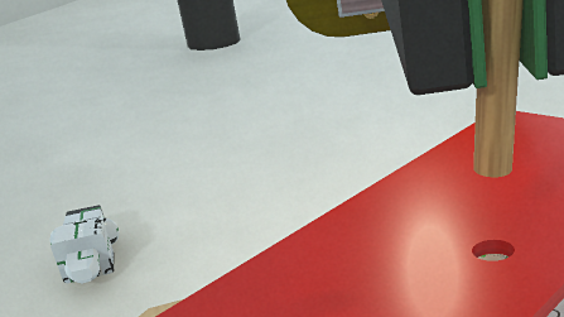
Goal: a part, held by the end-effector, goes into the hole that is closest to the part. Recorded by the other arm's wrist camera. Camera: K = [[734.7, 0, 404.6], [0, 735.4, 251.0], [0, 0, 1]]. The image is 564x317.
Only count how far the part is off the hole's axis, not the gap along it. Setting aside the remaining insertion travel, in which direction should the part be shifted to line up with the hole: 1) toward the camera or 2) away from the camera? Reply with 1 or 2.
2
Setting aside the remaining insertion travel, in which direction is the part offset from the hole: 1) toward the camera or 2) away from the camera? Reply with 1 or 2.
1
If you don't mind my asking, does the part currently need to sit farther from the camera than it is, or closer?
farther
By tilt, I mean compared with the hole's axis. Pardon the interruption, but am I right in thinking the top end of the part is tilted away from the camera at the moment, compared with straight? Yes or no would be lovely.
No
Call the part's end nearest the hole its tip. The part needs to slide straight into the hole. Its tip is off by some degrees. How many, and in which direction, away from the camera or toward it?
2 degrees, away from the camera.
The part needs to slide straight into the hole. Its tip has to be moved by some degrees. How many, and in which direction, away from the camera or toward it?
2 degrees, toward the camera.
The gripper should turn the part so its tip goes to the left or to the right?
So the tip goes to the right.
